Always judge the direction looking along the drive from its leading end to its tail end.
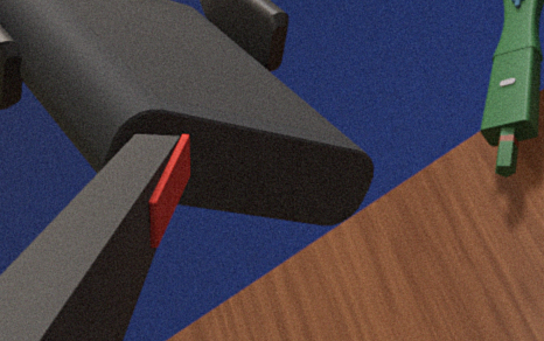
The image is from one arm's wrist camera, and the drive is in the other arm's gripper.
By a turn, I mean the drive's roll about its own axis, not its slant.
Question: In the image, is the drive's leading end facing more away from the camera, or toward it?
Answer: Toward
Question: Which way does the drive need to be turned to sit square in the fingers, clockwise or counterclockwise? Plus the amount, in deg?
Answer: 18 degrees counterclockwise
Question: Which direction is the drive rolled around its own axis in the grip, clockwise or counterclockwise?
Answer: Clockwise
